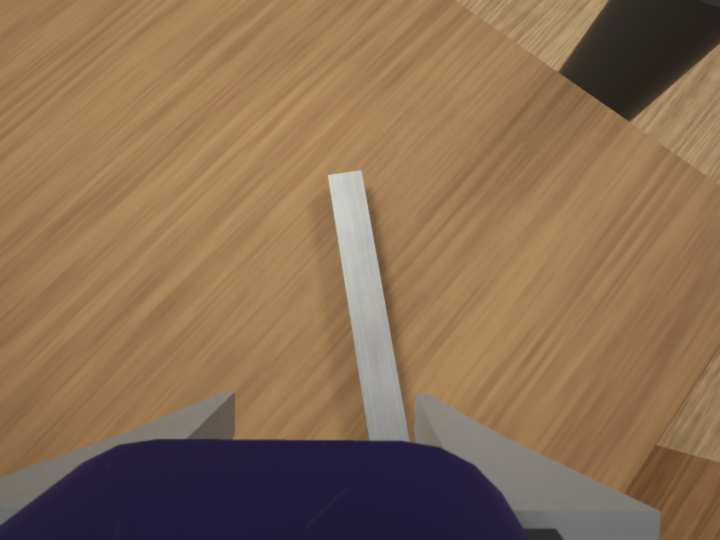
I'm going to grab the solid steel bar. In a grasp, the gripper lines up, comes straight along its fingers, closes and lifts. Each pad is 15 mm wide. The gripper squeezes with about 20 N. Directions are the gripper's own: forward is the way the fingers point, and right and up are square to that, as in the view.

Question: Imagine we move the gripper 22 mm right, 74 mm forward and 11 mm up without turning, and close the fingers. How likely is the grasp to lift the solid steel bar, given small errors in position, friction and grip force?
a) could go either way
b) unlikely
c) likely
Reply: a

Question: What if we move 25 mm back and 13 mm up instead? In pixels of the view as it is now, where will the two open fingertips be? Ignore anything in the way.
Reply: (208, 401) and (428, 403)

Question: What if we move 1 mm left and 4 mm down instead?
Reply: (233, 423) and (413, 425)

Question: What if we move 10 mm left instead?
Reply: (206, 412) and (386, 414)

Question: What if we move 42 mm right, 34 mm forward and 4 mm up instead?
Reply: (358, 373) and (501, 374)

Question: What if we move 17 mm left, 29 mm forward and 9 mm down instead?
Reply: (214, 407) and (363, 408)

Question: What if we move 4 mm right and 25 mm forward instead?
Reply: (263, 389) and (415, 390)
